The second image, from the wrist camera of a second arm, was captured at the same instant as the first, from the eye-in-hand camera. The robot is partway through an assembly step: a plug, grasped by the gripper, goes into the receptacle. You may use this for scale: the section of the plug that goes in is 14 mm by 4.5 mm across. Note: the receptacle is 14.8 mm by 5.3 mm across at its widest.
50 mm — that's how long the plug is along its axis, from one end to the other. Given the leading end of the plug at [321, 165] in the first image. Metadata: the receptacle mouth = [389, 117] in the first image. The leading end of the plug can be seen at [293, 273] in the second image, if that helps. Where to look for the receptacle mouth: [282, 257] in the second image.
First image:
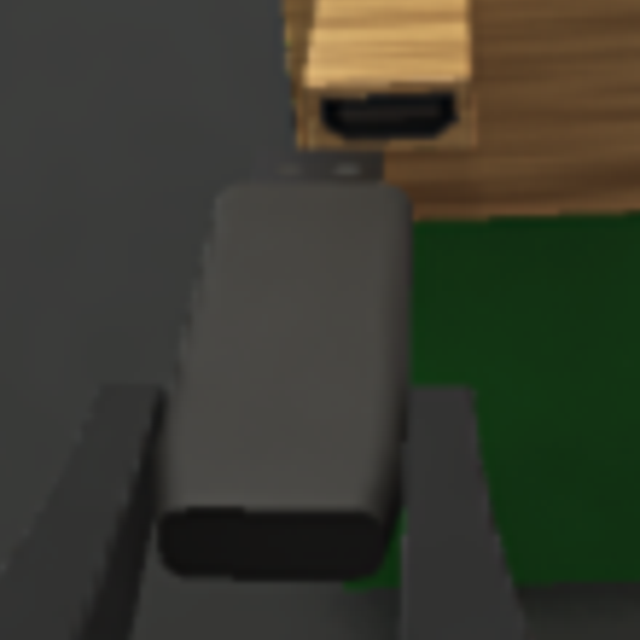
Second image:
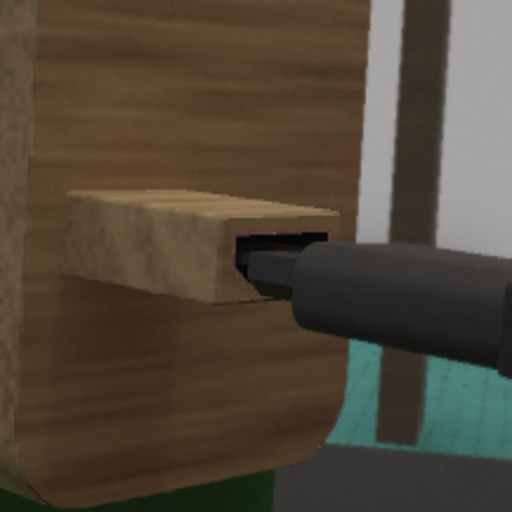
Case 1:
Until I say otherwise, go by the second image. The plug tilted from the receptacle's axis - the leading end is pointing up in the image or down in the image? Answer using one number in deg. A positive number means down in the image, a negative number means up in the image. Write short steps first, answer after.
Leading end at [293, 273]
20 mm back along its center line: [444, 300]
If it were straight, that would be at [444, 300]
The difference has a component of 0.0 px down in the image
At about 10.52 px/mm, that's 0.0 / 10.52 = 0.0 mm
Its tail end leans asin(0.0 / 20) = 0° that way
=> 0
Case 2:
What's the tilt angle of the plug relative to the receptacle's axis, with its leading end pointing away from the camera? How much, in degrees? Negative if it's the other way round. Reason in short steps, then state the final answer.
If it were straight, the plug would be seen about 47° from end-on
It's seen about 47° from end-on
Its tail end leans 47 - 47 = 0°
=> 0
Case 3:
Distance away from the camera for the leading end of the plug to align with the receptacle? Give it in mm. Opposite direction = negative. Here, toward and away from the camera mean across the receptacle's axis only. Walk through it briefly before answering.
The second image: leading end at [293, 273], receptacle at [282, 257]
The first image: leading end at [321, 165], receptacle at [389, 117]
Let g be the gap along the axis, d the offset away from the second image's camera, and s the offset downward in the second image
s ≈ 1.5 mm
In the second image it looks 1.4 mm out along the axis: 0.73 g + 0.68 d = 1.4
In the first image it looks -7.2 mm across the axis (right is positive): 1.0 d - 0.05 s = -7.2
Solving: g = 8.6 mm, d = -7.1 mm
=> +7.1
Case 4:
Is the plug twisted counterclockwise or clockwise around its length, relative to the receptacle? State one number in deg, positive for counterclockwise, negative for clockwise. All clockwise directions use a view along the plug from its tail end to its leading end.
-3
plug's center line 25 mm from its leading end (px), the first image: [300, 320]
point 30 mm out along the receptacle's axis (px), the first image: [380, 289]
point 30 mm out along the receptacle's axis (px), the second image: [500, 294]
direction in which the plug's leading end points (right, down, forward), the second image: [-0.74, -0.08, 0.66]
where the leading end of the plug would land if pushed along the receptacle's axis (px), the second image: [235, 262]
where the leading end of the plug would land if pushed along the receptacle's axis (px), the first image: [326, 122]
